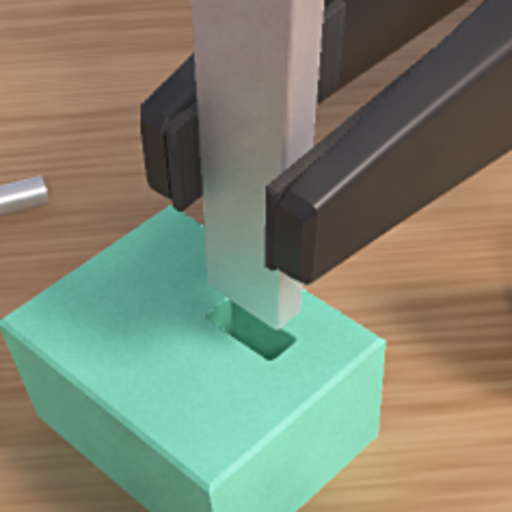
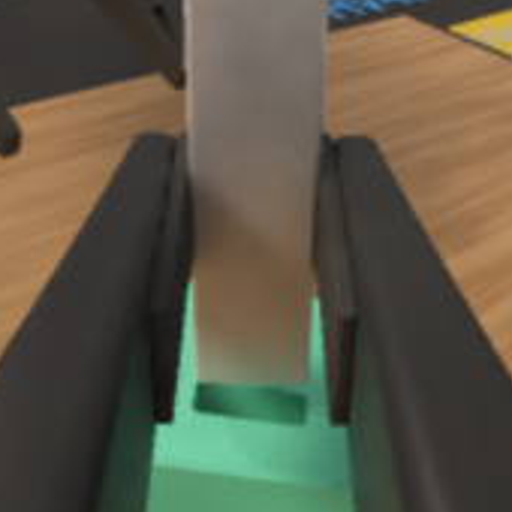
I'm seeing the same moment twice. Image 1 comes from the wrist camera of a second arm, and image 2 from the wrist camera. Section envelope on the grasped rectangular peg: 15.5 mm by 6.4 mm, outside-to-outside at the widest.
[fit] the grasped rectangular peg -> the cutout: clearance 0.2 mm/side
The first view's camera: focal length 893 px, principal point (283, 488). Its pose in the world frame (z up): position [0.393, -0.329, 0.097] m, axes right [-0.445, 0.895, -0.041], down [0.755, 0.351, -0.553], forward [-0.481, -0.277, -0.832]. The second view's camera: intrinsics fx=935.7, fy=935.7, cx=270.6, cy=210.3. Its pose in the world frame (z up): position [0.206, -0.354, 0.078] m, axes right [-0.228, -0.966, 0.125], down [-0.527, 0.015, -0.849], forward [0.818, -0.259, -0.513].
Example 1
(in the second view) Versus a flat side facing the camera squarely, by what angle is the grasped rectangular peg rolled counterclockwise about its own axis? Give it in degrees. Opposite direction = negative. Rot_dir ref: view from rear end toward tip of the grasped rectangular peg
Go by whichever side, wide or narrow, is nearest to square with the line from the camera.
0
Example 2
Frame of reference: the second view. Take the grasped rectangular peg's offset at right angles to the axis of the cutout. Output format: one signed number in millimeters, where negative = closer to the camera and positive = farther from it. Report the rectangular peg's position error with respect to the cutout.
-1
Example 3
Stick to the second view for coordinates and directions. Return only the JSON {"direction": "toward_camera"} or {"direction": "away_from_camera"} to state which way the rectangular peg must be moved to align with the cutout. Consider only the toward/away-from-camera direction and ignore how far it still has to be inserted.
{"direction": "away_from_camera"}
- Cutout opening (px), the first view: (250, 327)
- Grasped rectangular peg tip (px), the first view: (253, 295)
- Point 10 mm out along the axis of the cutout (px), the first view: (245, 283)
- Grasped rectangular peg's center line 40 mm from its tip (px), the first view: (255, 78)
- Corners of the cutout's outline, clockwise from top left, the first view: (204, 315), (231, 294), (297, 339), (270, 361)
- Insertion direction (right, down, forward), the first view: [0.04, 0.55, 0.83]
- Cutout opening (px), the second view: (250, 402)
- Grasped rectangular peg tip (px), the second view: (252, 367)
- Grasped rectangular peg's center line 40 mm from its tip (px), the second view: (255, 99)
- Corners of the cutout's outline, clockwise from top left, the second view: (198, 378), (306, 393), (305, 426), (192, 410)
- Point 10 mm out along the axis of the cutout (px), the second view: (259, 347)
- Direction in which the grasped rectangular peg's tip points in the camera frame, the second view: [-0.02, 0.86, 0.51]
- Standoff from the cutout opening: 7 mm
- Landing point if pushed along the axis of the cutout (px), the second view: (246, 406)
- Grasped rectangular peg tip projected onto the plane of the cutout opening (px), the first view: (256, 325)
